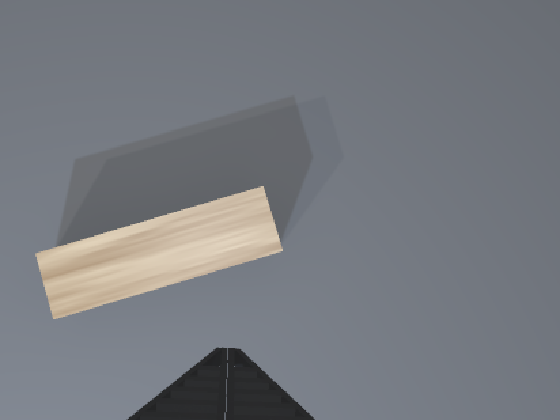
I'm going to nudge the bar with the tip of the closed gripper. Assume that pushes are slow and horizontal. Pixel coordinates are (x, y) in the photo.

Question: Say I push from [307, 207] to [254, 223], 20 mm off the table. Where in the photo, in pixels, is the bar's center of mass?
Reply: [163, 251]

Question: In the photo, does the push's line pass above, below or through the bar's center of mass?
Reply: Through it

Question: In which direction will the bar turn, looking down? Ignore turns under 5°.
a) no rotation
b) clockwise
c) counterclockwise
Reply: a
